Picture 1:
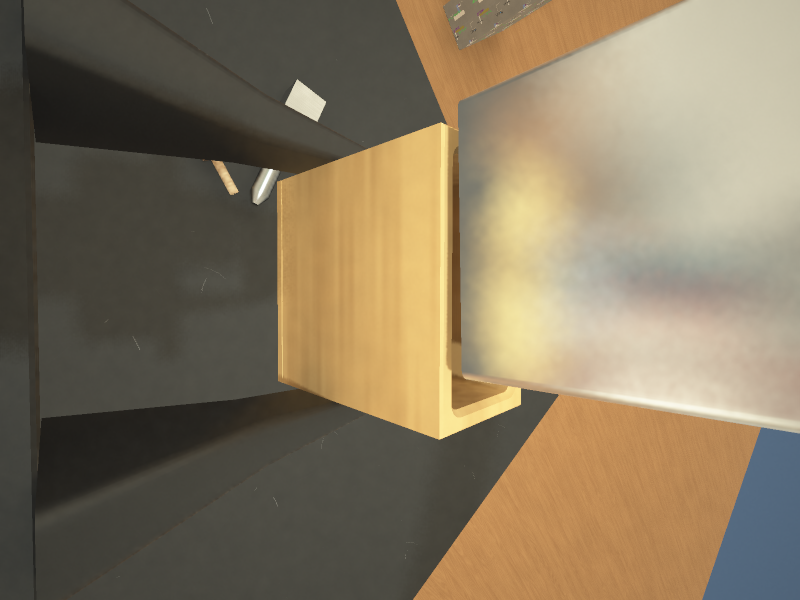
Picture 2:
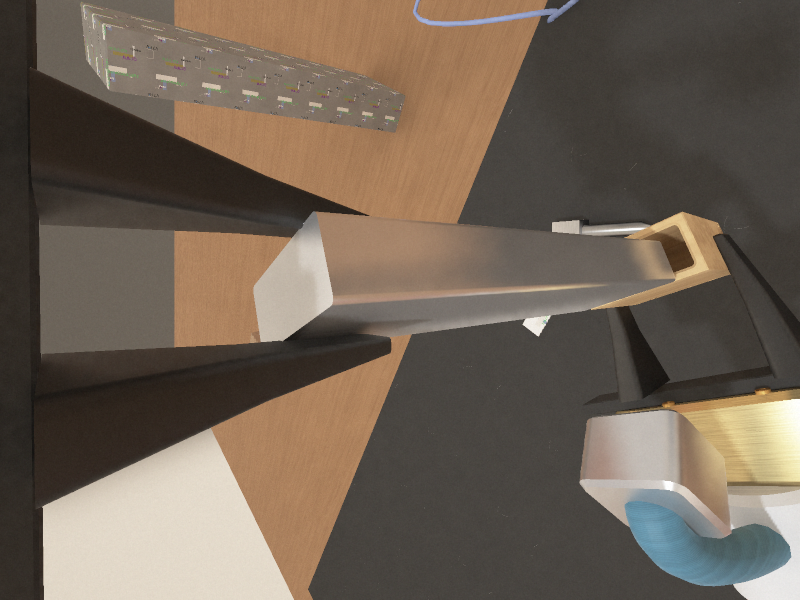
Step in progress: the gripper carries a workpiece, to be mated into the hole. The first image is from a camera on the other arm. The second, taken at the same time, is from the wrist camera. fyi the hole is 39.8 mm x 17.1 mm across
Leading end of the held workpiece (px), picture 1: (493, 243)
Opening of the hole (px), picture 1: (487, 282)
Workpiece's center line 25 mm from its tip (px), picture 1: (688, 219)
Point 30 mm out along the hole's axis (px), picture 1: (712, 283)
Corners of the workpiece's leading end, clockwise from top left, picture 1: (457, 96), (519, 131), (523, 365), (461, 380)
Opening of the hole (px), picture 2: (632, 264)
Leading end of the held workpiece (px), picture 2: (617, 278)
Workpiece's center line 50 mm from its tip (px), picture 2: (547, 281)
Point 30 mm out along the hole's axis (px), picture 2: (598, 263)
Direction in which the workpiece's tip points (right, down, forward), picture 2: [0.79, -0.04, 0.61]
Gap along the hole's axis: 0.3 cm
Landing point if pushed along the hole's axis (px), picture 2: (621, 278)
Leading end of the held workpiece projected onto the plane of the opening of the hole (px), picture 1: (475, 244)

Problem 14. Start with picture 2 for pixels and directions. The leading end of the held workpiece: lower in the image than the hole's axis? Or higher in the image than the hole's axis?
Lower

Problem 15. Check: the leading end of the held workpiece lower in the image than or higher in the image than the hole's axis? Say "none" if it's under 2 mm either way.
Lower

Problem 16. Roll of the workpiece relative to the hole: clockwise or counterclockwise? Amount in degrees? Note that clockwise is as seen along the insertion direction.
Clockwise, 1.2°

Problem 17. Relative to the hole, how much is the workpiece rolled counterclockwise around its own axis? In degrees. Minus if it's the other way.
-1.2

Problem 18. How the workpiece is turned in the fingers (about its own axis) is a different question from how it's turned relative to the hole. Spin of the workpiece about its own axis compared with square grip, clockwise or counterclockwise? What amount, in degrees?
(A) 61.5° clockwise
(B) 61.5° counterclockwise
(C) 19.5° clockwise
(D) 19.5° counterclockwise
D

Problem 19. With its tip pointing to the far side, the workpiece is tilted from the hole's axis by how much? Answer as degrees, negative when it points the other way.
-2.1

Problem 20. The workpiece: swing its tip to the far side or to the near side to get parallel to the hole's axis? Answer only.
Far side

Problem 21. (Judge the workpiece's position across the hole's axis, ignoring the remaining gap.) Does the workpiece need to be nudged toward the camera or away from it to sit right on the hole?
Toward it

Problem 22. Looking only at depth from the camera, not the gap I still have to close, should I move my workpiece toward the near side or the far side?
Toward the near side.
